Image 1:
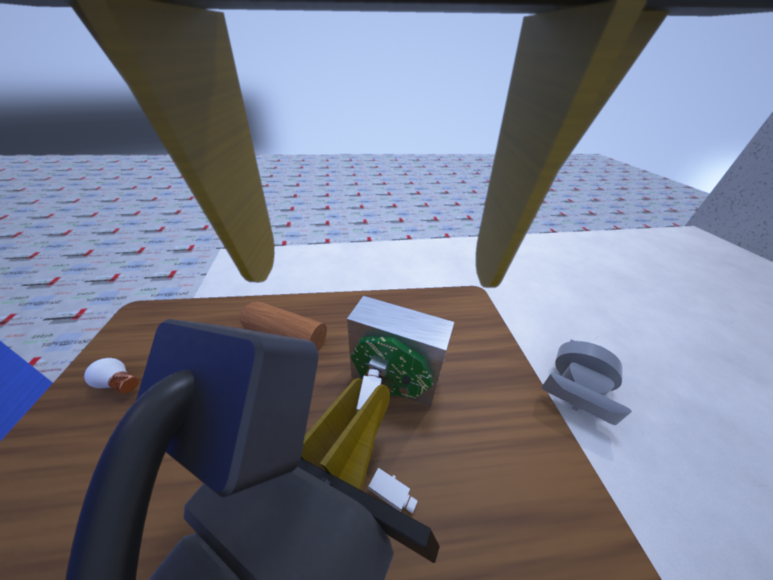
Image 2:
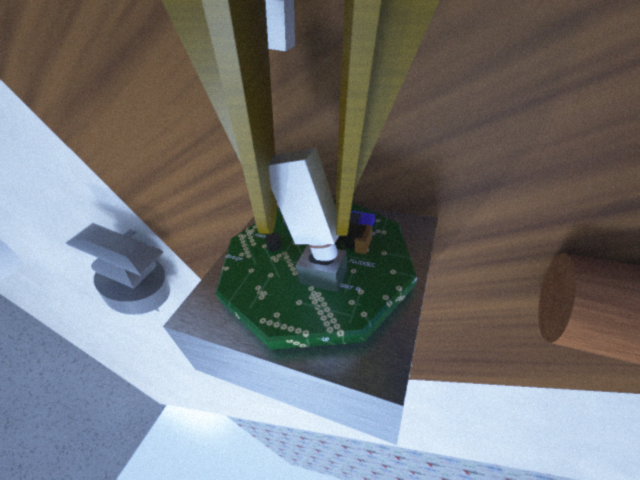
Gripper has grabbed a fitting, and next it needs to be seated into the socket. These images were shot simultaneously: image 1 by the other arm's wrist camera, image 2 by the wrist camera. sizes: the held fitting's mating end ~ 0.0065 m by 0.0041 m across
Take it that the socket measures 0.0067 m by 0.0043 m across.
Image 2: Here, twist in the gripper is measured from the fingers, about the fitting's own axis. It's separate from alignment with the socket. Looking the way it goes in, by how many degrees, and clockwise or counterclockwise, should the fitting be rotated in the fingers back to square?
It should be rotated 23° counterclockwise back to square.

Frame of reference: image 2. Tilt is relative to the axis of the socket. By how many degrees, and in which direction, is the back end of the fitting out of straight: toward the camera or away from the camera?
9°, away from the camera

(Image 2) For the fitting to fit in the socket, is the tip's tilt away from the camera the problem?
No

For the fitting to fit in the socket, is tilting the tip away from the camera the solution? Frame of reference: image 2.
Yes

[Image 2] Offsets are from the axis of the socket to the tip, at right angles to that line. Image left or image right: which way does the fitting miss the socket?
Image right

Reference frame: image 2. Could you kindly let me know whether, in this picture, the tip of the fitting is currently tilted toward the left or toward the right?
The tip is tilted toward the right.

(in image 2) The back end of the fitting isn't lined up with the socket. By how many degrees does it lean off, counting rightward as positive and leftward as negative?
-11°
